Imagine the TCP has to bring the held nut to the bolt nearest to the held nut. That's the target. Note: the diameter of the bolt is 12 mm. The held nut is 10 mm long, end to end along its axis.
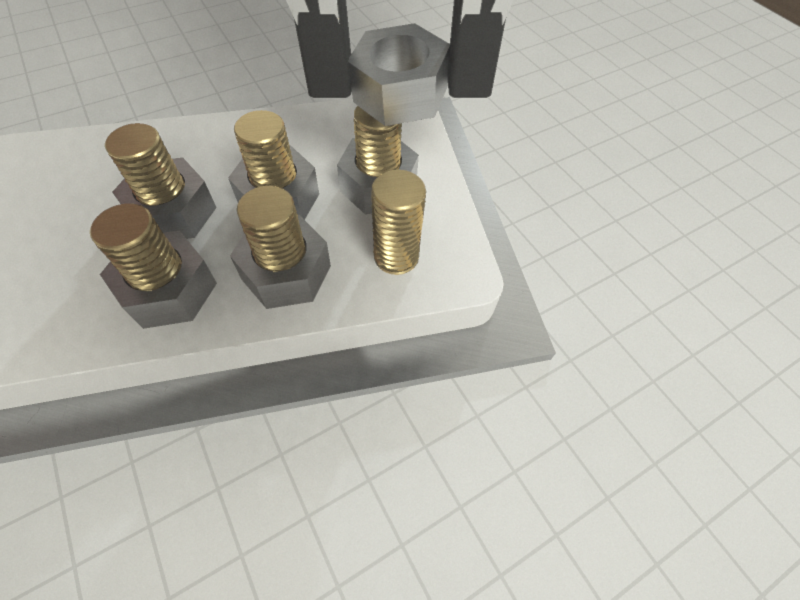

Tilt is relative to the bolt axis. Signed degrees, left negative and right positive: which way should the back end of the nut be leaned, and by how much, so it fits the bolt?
+4°

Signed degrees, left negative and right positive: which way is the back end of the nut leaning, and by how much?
-4°

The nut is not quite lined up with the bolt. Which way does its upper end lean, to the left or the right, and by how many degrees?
To the left, 4°

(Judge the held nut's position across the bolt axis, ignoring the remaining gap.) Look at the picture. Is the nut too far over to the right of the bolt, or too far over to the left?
right

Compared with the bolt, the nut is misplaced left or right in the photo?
Right
